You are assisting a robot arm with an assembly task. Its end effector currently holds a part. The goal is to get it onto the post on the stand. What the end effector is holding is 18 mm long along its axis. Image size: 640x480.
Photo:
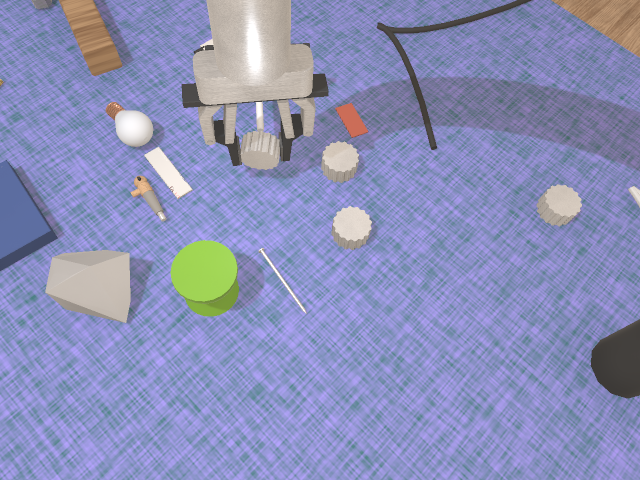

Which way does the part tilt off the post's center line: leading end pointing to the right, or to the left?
right
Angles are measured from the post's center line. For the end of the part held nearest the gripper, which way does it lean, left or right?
left
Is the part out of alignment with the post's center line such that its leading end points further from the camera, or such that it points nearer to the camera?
nearer
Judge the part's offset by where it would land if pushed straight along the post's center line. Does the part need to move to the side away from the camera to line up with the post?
Yes
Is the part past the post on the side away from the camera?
No
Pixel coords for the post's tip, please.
(260, 130)
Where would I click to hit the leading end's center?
(261, 141)
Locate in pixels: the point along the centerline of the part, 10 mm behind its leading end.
(260, 151)
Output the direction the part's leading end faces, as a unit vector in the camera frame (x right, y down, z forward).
[0.09, -0.93, 0.35]
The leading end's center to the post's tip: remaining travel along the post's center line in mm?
14.6 mm
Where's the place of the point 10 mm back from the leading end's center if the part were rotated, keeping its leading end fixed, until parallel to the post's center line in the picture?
(262, 151)
